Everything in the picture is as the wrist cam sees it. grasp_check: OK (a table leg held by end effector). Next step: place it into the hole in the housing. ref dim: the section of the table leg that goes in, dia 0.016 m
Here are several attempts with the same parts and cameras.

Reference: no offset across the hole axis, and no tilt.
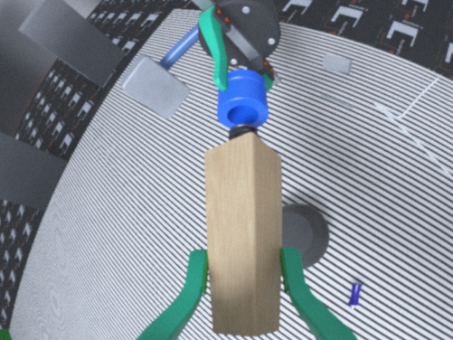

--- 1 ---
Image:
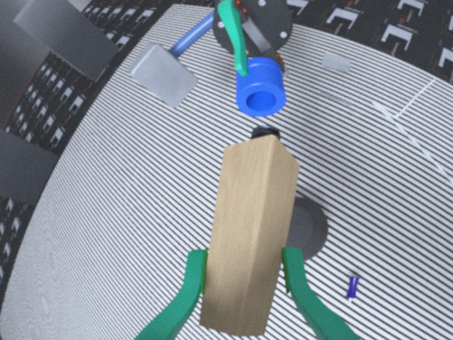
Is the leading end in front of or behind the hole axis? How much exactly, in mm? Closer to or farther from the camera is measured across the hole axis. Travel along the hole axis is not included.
1.8 mm behind

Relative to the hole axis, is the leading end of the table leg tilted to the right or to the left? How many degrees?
11° right

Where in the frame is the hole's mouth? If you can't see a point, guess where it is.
[261, 101]

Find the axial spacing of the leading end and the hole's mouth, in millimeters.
21.4

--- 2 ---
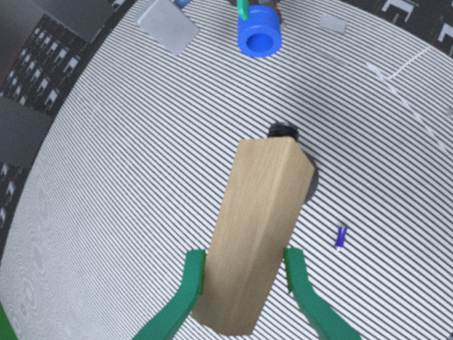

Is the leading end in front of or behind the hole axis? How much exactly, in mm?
0.0 mm

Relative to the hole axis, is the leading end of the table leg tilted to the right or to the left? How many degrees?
18° right

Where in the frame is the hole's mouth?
[259, 43]

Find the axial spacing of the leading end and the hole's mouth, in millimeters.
64.9

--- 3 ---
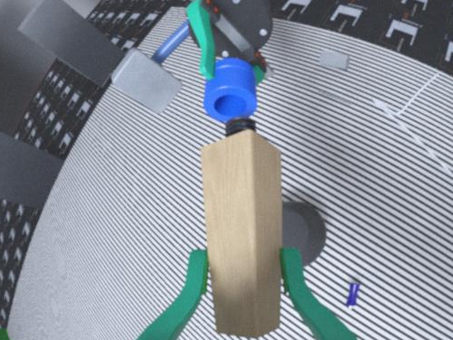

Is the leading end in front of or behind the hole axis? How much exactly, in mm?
0.0 mm

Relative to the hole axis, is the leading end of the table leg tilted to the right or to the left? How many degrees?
2° left

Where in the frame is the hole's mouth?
[230, 106]

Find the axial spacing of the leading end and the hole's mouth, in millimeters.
12.1

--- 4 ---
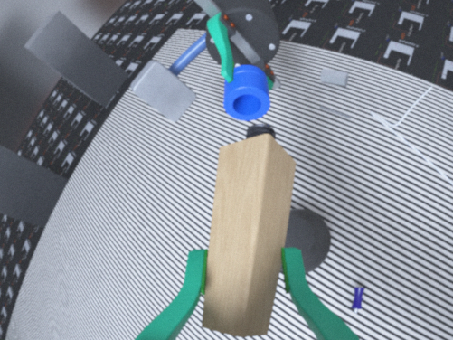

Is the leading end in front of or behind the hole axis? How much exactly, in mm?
5.8 mm in front

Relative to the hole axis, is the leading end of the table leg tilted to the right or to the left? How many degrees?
9° right

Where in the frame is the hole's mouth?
[247, 105]

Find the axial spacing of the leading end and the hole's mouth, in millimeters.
28.0

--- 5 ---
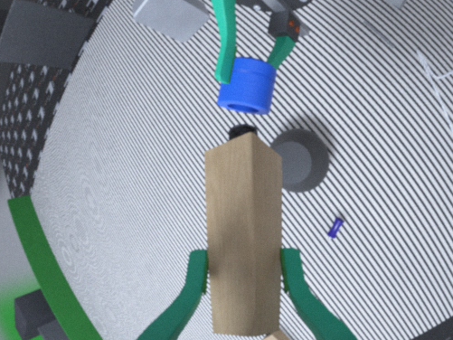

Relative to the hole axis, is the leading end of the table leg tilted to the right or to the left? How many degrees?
9° left

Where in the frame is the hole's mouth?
[243, 108]

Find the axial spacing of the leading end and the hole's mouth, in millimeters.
12.5

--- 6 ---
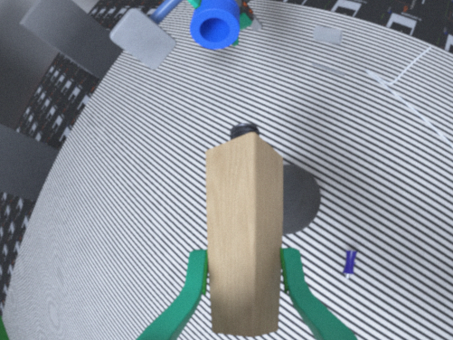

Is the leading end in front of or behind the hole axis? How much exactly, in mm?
28.2 mm behind

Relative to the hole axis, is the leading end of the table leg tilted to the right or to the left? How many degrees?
0°

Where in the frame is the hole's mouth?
[214, 30]

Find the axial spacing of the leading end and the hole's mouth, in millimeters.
52.1
